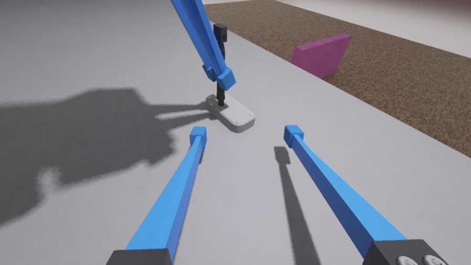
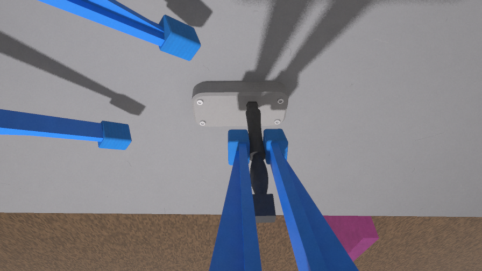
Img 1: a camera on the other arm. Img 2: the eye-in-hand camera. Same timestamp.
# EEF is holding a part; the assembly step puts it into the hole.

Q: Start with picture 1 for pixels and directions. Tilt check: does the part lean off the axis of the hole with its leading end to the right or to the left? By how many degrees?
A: 0 deg
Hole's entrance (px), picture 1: [220, 104]
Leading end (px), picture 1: [220, 103]
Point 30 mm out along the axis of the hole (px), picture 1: [220, 79]
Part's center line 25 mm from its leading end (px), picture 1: [220, 83]
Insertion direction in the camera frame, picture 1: [-0.05, 0.70, 0.71]
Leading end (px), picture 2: [252, 104]
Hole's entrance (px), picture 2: [252, 103]
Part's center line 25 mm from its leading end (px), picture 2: [255, 134]
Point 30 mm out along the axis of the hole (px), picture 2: [255, 140]
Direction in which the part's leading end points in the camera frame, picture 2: [-0.03, -0.74, 0.67]
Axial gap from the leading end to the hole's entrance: 1.0 mm
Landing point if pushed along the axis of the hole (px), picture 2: [252, 103]
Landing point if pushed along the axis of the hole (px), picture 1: [220, 104]
